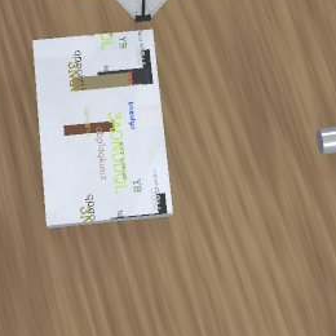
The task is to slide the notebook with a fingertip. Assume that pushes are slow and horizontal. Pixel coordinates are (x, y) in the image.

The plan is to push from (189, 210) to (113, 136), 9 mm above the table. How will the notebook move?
It slides, and turns clockwise by about 10° (seen from above).
